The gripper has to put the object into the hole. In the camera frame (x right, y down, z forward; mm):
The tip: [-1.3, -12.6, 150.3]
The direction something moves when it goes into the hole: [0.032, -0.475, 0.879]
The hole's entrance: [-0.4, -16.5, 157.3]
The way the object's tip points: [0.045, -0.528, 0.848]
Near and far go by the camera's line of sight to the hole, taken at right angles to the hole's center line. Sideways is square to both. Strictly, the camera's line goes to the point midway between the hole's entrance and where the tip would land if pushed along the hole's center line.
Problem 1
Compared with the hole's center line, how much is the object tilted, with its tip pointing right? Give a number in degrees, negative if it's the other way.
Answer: 0
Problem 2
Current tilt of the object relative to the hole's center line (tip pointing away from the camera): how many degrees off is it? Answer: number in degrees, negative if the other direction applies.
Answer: -4
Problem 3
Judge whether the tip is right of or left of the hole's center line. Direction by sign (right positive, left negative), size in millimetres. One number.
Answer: -0.6
